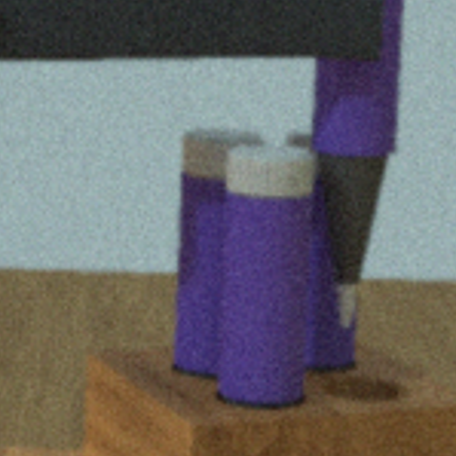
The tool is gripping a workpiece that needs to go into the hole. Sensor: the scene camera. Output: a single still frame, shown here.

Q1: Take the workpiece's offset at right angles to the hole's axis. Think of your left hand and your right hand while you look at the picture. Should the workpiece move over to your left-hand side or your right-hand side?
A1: It should move over to the right-hand side.
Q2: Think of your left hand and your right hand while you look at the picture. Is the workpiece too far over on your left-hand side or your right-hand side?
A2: It's too far over on the left-hand side.
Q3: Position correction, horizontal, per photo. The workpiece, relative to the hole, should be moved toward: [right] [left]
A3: Right
